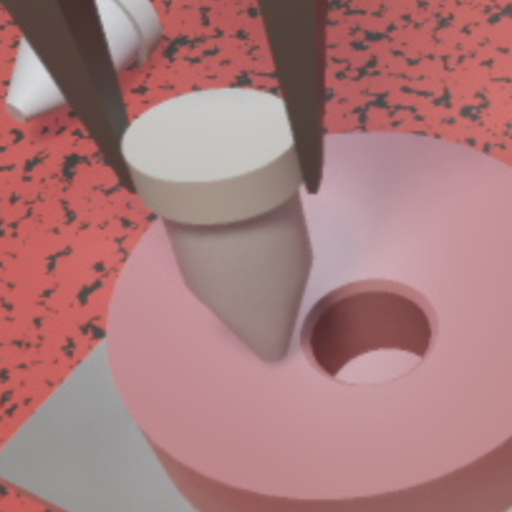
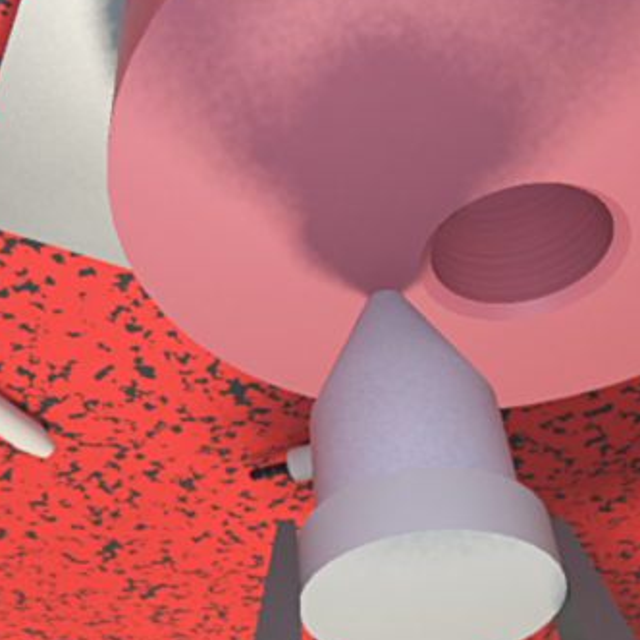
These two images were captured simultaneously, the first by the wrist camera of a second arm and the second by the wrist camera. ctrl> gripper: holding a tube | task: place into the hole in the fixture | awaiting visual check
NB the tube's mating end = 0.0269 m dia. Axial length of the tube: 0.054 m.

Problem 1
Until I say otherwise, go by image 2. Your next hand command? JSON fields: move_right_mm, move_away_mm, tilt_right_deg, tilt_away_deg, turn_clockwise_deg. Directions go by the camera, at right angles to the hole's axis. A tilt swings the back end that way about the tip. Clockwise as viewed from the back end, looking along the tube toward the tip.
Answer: {"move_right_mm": 22.1, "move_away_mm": -2.6, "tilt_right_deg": -3, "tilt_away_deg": 9, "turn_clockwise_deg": 0}
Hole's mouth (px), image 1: [369, 330]
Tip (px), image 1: [272, 352]
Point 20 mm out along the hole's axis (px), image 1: [354, 269]
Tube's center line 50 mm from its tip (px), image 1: [216, 151]
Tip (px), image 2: [385, 305]
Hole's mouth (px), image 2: [522, 257]
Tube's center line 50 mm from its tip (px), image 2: [426, 577]
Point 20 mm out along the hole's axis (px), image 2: [545, 363]
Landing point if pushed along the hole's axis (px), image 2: [384, 293]
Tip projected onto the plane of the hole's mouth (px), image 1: [275, 359]
